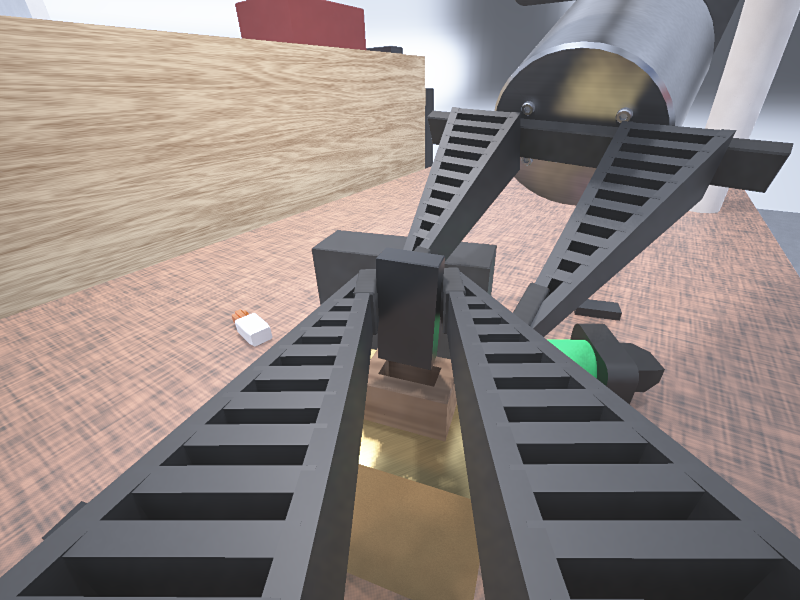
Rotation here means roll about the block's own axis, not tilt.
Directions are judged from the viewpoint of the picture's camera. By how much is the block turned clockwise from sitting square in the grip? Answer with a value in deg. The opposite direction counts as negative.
17.6
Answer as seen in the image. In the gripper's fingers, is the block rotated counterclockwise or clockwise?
Clockwise
